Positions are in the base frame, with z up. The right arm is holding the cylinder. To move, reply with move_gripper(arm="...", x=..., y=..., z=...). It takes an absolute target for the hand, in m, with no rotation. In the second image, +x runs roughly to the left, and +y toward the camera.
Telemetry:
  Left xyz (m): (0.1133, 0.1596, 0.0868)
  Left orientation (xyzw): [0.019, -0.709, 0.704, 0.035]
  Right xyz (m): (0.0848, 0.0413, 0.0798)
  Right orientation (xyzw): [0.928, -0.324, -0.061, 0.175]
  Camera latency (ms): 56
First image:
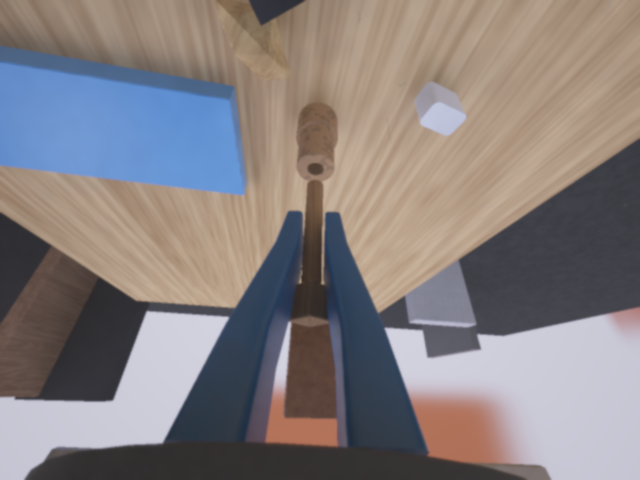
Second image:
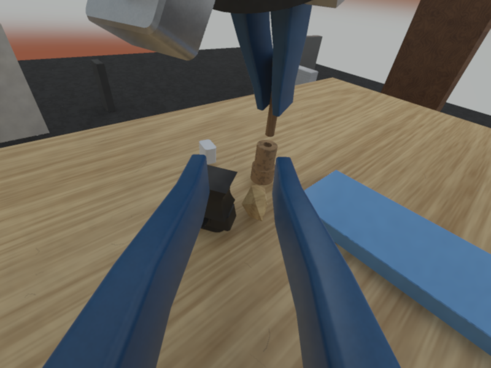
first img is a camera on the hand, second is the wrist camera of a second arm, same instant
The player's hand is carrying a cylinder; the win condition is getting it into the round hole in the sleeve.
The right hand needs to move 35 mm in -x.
move_gripper(arm="right", x=0.0498, y=0.0413, z=0.0798)

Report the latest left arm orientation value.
[0.019, -0.709, 0.704, 0.035]
